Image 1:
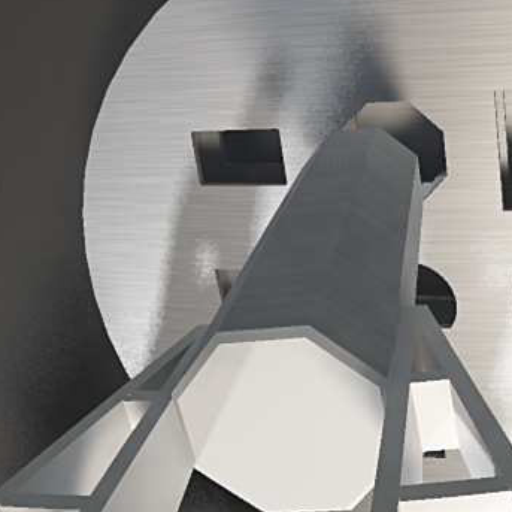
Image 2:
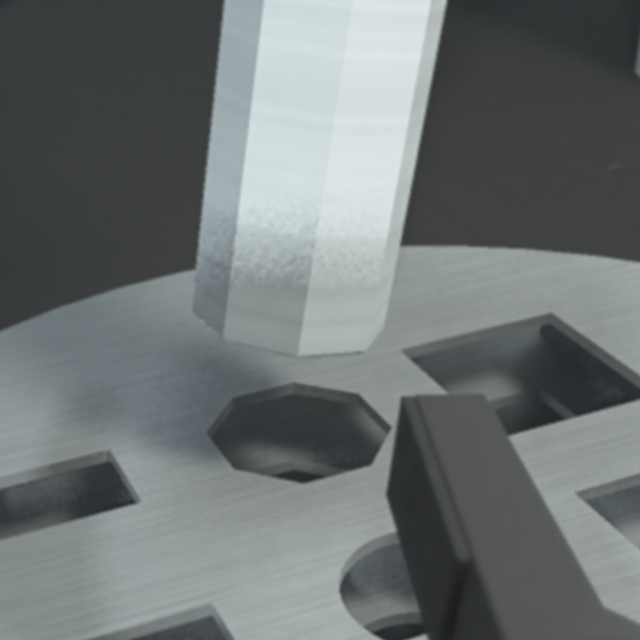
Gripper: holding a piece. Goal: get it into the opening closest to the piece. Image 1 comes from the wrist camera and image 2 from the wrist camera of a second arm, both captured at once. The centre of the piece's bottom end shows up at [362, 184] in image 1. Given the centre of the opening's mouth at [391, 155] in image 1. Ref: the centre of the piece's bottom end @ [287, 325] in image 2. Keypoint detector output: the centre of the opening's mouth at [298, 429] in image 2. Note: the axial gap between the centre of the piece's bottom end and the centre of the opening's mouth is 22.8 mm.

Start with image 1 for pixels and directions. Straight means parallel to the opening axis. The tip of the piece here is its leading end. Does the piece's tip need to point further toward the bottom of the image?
No

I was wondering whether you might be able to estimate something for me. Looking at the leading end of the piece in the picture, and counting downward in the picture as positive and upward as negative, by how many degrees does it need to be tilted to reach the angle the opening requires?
-4°

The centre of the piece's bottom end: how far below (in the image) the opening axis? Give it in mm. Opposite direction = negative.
0.4

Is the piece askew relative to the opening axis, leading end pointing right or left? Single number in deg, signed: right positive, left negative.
-10

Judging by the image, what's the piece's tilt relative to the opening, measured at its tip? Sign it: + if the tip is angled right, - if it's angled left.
-10°
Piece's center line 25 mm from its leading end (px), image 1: [352, 214]
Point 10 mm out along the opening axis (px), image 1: [383, 166]
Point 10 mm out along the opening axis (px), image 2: [299, 384]
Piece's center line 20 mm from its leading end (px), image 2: [304, 213]
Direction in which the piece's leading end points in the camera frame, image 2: [-0.09, 0.87, 0.49]
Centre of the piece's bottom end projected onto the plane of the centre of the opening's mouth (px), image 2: [287, 433]
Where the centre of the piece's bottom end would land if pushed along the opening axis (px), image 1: [383, 156]
